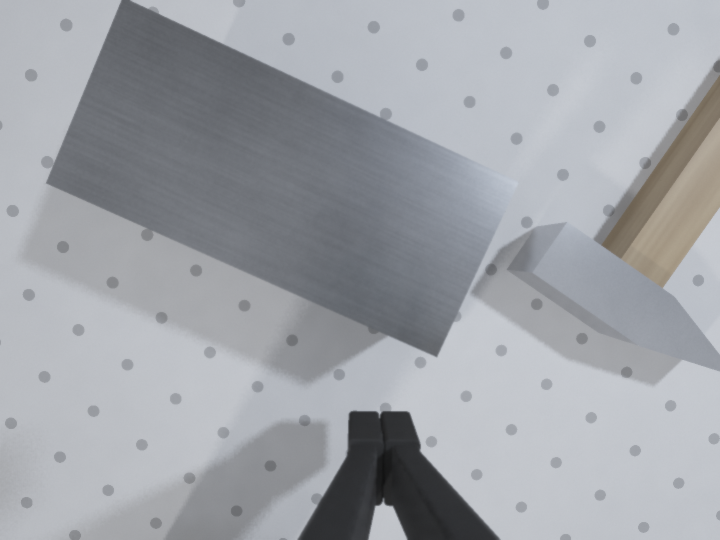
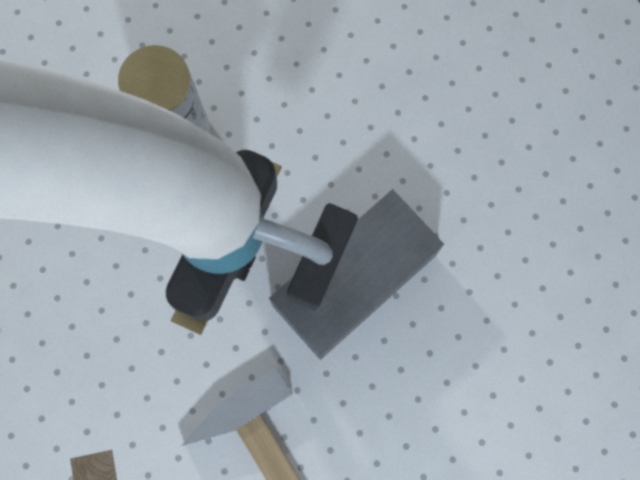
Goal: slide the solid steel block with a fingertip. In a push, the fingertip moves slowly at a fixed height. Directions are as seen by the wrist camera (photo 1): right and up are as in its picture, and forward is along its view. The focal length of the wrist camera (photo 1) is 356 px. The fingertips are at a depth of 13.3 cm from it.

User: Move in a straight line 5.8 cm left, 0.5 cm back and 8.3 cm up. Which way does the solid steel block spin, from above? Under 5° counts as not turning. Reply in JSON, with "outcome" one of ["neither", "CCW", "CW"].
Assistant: {"outcome": "CW"}

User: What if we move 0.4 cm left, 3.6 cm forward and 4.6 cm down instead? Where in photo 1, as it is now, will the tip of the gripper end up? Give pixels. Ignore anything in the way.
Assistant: [367, 499]

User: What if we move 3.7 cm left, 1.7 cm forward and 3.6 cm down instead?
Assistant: [289, 504]
